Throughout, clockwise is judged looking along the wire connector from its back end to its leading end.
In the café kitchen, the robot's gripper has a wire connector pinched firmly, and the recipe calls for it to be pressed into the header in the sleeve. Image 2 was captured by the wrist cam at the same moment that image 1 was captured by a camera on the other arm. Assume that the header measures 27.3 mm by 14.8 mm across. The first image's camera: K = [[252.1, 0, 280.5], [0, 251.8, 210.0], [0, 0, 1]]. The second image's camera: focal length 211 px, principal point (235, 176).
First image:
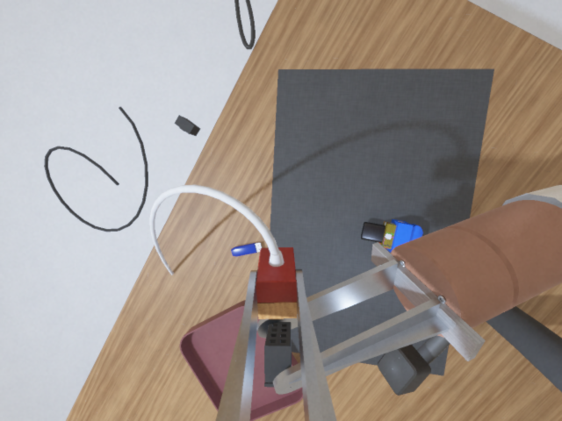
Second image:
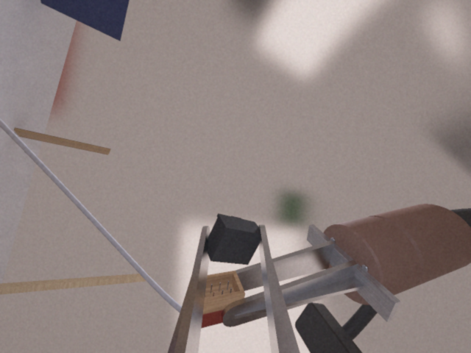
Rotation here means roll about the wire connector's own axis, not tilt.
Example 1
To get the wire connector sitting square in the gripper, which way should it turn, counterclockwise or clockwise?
clockwise
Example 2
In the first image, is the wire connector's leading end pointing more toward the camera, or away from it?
toward
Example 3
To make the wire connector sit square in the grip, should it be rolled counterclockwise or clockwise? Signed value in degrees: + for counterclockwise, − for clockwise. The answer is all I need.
-24.8
